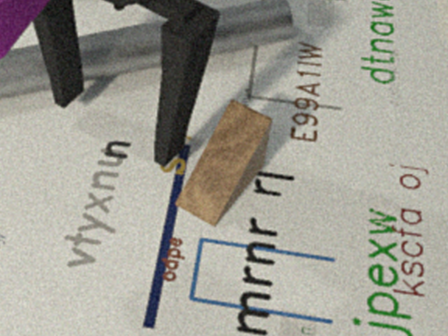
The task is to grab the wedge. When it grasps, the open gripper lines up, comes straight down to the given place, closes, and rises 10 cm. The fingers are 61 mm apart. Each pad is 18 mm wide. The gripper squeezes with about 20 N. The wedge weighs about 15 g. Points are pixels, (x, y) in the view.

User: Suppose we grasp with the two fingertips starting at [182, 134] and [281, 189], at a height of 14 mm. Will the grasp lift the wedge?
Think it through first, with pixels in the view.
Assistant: Way in: clear.
The fingers overlap it by 19 mm from their tips.
Width at the pads: 23 mm
Once gripped, the pads press on it head-on.
Weight: about 15 g
Center of mass: [229, 161], 1 mm horizontally from the middle of where it's gripped
The pads can hold that.
Answer: Yes.
